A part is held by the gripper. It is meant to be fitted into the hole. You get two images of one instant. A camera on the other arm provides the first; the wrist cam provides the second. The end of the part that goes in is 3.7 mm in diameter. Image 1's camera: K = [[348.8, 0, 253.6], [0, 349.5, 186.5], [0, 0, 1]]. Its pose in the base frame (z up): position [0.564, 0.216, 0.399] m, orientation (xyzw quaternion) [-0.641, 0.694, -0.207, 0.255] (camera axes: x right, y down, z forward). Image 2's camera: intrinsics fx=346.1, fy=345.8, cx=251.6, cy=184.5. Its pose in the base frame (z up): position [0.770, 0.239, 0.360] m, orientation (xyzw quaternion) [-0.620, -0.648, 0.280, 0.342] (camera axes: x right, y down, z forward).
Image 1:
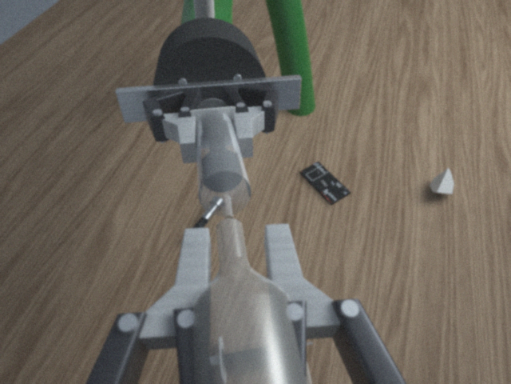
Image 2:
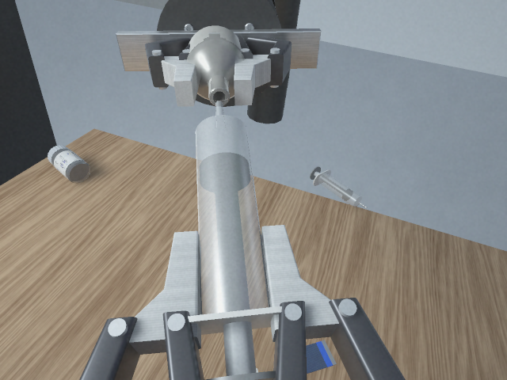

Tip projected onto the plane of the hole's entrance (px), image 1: x=229, y=226
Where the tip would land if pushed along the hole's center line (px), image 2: x=218, y=99
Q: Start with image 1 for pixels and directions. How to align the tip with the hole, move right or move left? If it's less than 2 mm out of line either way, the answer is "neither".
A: neither
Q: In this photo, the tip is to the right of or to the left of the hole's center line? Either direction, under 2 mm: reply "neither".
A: neither
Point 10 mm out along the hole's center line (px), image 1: x=225, y=202
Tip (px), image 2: x=219, y=103
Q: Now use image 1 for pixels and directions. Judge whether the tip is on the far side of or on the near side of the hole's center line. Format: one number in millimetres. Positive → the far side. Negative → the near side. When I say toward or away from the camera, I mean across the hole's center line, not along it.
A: 1.1
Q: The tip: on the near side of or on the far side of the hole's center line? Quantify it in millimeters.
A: Far side, 1.1 mm
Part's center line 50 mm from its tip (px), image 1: x=219, y=157
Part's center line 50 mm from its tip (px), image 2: x=227, y=206
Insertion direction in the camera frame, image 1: [0.15, 0.77, -0.62]
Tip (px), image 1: x=228, y=218
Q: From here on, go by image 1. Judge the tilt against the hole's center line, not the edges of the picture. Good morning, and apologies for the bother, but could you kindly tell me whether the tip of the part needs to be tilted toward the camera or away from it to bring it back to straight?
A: Away
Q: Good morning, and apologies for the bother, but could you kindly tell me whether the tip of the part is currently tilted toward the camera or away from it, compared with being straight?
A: Toward
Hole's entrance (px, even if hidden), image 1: x=228, y=225
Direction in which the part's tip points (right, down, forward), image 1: [0.15, 0.50, -0.85]
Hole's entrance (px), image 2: x=219, y=97
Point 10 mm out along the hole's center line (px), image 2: x=220, y=107
